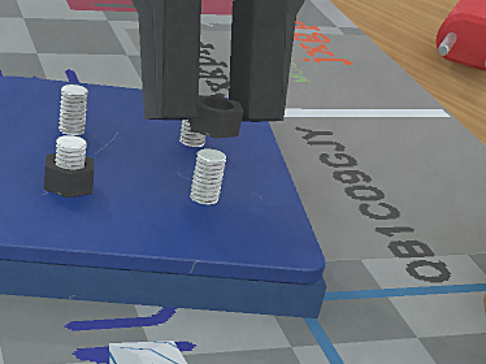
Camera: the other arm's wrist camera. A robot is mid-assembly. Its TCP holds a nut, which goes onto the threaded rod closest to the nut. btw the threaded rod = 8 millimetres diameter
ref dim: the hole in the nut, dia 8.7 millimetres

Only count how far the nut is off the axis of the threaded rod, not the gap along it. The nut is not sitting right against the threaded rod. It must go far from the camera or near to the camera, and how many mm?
Near to the camera, by 7.1 mm.
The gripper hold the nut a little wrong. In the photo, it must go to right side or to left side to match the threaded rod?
Right side
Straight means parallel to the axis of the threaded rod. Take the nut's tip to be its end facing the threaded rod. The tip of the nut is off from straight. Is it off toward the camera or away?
toward
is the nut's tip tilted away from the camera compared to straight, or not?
no
